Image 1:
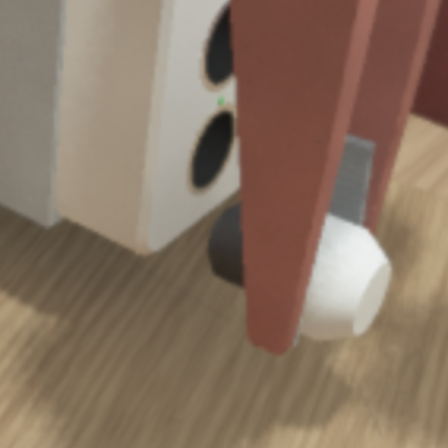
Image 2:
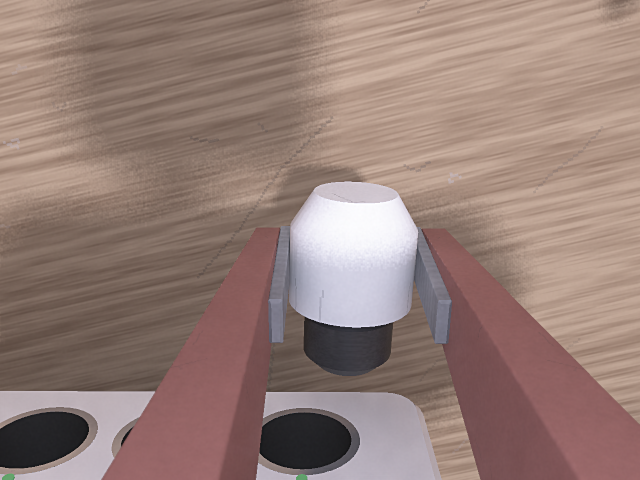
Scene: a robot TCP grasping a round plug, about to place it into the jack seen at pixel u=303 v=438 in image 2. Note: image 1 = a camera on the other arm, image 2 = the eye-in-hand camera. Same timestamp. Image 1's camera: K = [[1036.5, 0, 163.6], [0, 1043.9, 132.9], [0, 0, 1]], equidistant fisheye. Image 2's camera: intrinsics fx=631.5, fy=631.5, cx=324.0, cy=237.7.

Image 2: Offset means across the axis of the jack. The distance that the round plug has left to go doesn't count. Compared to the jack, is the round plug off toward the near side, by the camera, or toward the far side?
Toward the far side, 13.4 mm.
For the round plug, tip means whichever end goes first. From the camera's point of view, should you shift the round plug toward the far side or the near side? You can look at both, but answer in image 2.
The near side
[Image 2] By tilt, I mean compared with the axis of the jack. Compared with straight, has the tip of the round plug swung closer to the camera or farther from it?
farther
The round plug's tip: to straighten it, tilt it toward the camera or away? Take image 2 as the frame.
Toward, by 2°.
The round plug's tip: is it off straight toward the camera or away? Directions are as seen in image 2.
Away, by 2°.
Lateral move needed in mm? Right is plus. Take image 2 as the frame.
-8.5 mm
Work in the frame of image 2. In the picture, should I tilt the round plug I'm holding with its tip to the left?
No
